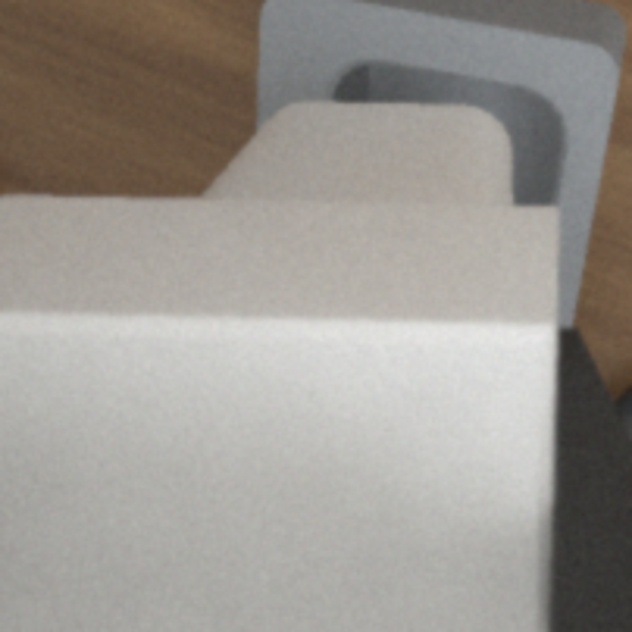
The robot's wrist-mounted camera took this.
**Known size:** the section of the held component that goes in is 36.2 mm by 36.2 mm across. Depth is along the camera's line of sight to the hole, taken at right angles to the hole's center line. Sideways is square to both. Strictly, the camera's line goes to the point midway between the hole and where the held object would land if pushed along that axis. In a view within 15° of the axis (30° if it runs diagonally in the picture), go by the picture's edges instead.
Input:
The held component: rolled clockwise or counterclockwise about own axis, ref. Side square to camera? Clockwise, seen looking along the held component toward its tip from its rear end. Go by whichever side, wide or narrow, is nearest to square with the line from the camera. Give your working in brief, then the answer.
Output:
Across its tip, its midline runs from (280, 211) to (504, 216)
Square to the camera, that would run from (284, 171) to (496, 254)
So it's rolled about 23° counterclockwise
Answer: counterclockwise
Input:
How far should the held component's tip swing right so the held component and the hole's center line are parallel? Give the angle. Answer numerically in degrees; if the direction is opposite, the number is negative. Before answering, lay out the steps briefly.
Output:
Tip at (392, 214)
50 mm back along its center line: (295, 447)
If it were straight, that would be at (245, 438)
The difference has a component of 47.5 px right
At about 10.23 px/mm, that's 47.5 / 10.23 = 4.6 mm
Its rear end leans asin(4.6 / 50) = 5° that way, so its tip points left
Answer: 5
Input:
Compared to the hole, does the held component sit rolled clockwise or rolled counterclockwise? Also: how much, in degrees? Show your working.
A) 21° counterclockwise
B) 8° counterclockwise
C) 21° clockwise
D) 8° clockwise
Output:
Across its tip, its midline runs from (280, 211) to (504, 216)
Matched to the hole, that would run from (279, 197) to (504, 230)
So it's rolled about 8° counterclockwise
Answer: B
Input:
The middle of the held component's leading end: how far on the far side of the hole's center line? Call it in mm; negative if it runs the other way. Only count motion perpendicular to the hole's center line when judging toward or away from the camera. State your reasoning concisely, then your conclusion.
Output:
Tip at (392, 214), hole at (437, 187)
Gap along the axis ≈ 9.3 mm
Pushed straight in, it lands at (409, 188)
Its miss has a component of 15.8 px to the far side
Scale that way ≈ 5.54 px/mm
Offset = 15.8 / 5.54 = 2.9 mm
Answer: 2.9
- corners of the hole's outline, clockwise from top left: (332, 56), (569, 101), (534, 307), (319, 264)
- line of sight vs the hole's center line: 28°
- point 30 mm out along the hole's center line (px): (380, 284)
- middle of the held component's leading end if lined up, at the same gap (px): (422, 212)
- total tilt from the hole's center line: 6°
